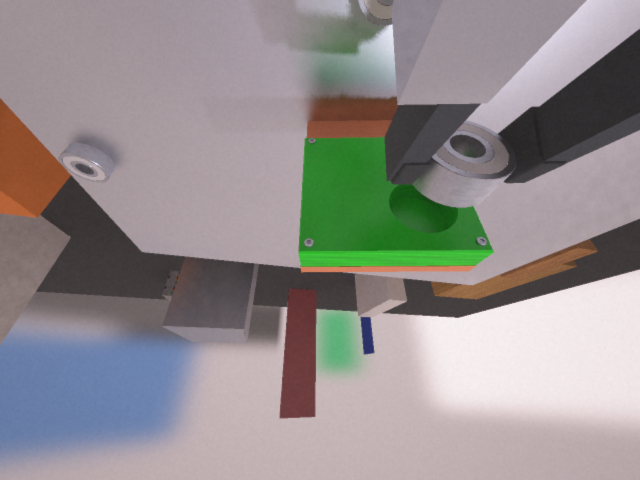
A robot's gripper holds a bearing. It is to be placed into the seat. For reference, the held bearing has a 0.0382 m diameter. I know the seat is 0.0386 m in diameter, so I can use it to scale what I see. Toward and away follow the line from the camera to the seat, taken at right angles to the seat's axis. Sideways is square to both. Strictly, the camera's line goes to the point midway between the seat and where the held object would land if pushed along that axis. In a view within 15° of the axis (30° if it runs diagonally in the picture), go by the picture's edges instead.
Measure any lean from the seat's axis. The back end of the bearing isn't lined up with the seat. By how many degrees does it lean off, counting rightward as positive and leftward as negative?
+3°
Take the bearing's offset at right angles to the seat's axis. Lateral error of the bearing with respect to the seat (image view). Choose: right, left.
Right
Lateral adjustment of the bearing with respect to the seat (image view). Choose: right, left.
Left
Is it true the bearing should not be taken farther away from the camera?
No
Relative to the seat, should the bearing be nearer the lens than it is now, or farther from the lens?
Farther
